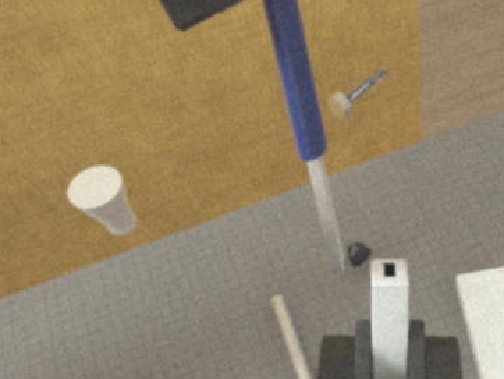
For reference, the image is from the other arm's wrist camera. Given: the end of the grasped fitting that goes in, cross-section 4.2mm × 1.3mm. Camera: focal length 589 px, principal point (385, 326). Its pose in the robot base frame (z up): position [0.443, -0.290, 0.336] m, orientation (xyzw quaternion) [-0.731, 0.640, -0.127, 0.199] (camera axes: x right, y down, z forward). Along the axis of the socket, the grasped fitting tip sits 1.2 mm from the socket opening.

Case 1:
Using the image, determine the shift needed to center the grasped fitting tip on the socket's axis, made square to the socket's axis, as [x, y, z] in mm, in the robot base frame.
[2.0, -6.1, -1.1]
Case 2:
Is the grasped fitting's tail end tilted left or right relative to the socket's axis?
Left
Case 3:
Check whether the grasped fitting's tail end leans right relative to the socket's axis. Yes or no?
No
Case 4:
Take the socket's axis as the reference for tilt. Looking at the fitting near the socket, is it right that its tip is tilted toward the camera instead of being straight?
No
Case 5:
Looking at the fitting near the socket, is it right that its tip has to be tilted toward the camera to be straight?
Yes
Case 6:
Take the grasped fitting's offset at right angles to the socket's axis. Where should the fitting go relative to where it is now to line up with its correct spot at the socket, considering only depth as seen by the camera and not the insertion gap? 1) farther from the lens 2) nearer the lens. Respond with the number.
1
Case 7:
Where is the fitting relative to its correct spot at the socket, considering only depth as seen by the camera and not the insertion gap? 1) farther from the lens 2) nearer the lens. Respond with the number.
2
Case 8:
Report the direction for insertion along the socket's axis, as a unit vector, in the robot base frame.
[-0.55, -0.02, -0.84]
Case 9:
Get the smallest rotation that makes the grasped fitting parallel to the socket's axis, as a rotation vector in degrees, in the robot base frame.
[6, 7, -4]
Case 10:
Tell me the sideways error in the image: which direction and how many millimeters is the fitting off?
Left, 6.4 mm
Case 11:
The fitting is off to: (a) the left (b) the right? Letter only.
a
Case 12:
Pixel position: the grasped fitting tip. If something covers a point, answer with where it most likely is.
(338, 265)
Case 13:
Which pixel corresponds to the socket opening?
(389, 269)
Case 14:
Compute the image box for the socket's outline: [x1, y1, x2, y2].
[383, 262, 396, 277]
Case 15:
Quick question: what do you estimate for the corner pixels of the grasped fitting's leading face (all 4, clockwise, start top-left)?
(334, 258), (344, 256), (343, 273), (332, 274)
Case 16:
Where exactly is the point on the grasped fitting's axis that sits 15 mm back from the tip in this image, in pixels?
(312, 147)
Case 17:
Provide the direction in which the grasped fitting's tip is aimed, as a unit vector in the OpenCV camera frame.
[0.15, 0.81, 0.57]
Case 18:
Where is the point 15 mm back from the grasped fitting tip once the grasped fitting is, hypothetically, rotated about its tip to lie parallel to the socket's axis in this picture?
(333, 142)
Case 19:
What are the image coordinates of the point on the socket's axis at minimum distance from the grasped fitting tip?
(389, 261)
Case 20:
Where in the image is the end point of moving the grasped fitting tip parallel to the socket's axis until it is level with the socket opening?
(338, 274)
